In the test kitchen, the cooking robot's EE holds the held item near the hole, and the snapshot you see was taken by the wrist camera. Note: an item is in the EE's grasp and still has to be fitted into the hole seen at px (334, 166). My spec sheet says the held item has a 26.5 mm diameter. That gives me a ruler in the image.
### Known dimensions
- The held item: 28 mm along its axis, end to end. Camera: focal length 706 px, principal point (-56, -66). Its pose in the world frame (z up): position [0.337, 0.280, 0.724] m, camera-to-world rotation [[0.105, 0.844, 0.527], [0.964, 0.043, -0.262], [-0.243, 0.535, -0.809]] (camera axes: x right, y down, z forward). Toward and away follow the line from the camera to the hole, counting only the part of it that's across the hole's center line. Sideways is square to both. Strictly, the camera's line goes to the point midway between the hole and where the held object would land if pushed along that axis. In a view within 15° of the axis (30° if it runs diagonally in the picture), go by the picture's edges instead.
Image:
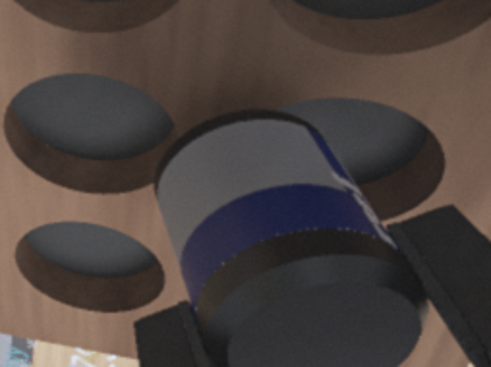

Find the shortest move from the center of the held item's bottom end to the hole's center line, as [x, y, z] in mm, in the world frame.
[4.0, 15.5, 0.0]

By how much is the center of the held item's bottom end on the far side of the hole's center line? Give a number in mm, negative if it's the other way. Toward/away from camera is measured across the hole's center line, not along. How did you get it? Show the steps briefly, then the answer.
Leading end at (236, 166), hole at (334, 166)
Gap along the axis ≈ 5.9 mm
Pushed straight in, it lands at (233, 137)
Its miss has a component of 33.8 px nearer to the camera
Scale that way ≈ 4.37 px/mm
Offset = 33.8 / 4.37 = 7.7 mm
Final answer: -7.7

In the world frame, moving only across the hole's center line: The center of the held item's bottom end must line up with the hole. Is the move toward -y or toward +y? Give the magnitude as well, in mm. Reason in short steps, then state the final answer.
Move to the right ≈ 14.0 mm, along [-0.25, 0.97, 0.00]
Move further from the camera ≈ 7.7 mm, along [0.97, 0.25, 0.00]
y: 14.0 × 0.97 + 7.7 × 0.25 = 15.5 mm
Final answer: +y, 15.5 mm

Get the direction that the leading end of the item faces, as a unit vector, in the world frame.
[0.08, -0.25, -0.96]

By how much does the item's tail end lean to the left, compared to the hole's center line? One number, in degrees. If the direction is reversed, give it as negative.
-15

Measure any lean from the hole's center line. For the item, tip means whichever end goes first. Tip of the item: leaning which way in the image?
Left

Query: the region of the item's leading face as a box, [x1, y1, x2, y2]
[163, 110, 310, 217]

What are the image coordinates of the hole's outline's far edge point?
(343, 226)

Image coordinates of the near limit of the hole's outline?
(325, 98)

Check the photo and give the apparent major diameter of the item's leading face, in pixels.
149 px

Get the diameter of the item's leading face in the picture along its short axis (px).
102 px

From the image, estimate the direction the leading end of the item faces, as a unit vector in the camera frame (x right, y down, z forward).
[0.00, -0.46, 0.89]

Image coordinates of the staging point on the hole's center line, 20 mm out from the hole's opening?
(364, 283)

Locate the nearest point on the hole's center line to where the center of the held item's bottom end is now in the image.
(342, 197)

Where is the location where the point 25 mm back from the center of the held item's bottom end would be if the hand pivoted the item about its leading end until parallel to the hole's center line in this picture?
(254, 324)

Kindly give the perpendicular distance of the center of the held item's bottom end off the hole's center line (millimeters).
16.0 mm
